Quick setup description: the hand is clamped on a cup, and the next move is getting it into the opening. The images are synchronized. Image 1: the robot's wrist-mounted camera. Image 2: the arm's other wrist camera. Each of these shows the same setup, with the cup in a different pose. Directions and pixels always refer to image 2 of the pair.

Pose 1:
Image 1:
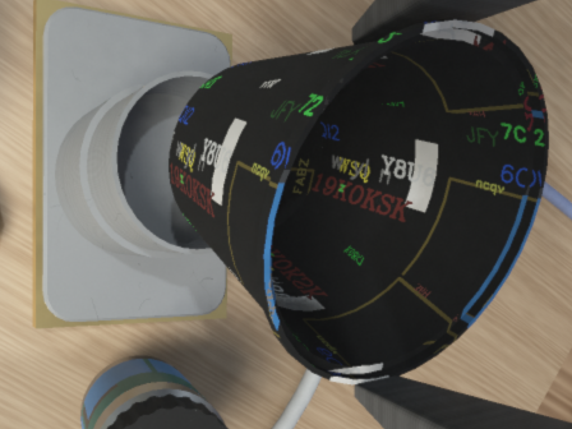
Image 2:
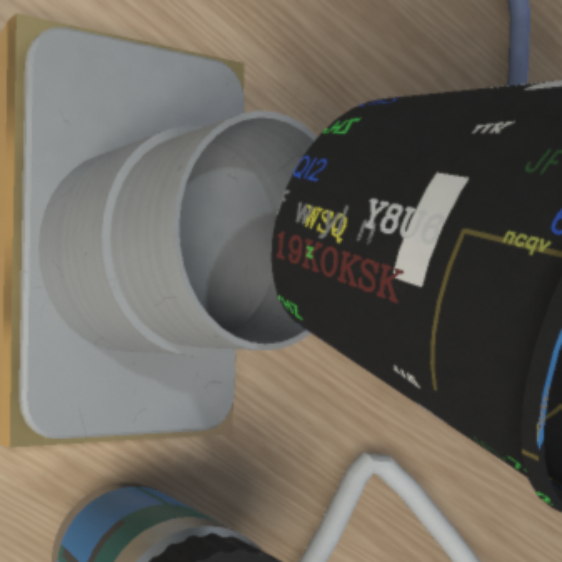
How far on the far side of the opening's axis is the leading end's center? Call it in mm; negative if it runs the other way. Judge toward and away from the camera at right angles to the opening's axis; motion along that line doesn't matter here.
+4.5
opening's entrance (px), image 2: (269, 232)
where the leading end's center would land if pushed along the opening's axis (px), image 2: (286, 233)

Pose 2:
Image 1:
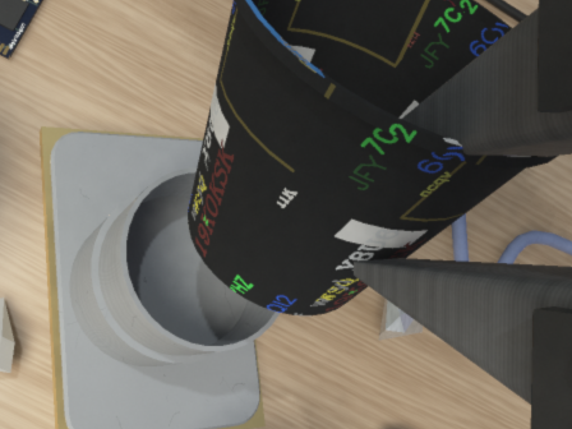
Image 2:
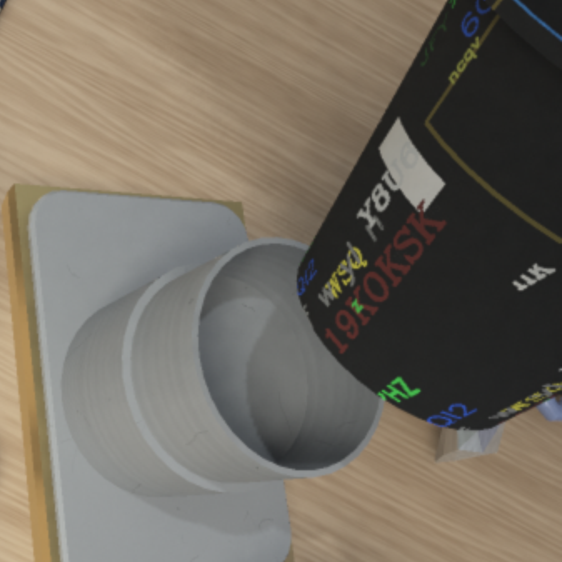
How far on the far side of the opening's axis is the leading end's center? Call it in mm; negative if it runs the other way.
+7.6
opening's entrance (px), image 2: (294, 354)
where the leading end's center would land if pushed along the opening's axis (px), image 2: (324, 351)
